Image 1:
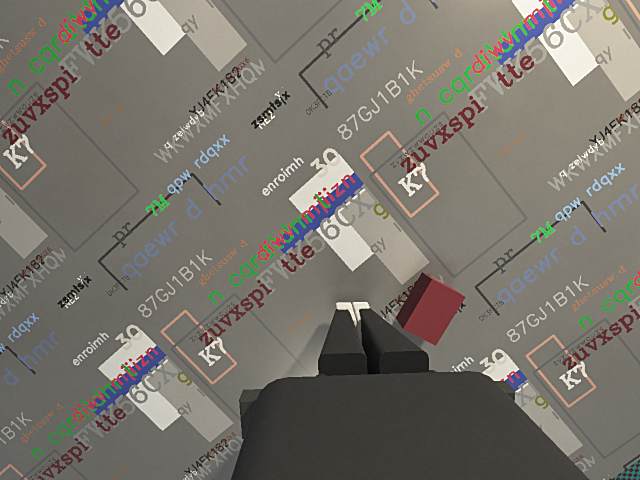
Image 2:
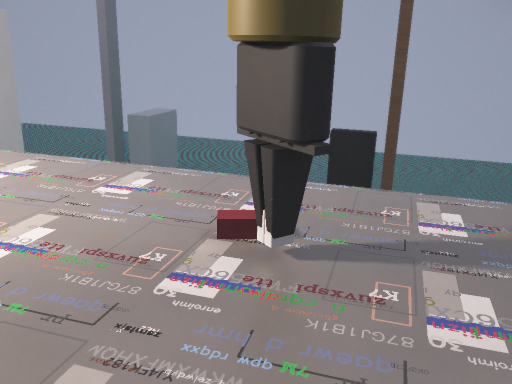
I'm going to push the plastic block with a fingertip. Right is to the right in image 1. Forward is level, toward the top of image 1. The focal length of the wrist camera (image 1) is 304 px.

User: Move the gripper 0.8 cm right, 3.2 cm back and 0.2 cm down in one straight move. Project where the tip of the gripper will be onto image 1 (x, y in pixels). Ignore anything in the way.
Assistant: [365, 372]

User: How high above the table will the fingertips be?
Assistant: 0.7 cm

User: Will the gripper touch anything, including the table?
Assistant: No.

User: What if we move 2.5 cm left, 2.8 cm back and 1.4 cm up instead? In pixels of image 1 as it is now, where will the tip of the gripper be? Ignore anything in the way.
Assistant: [305, 380]

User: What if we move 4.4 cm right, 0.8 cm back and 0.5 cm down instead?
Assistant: [426, 329]
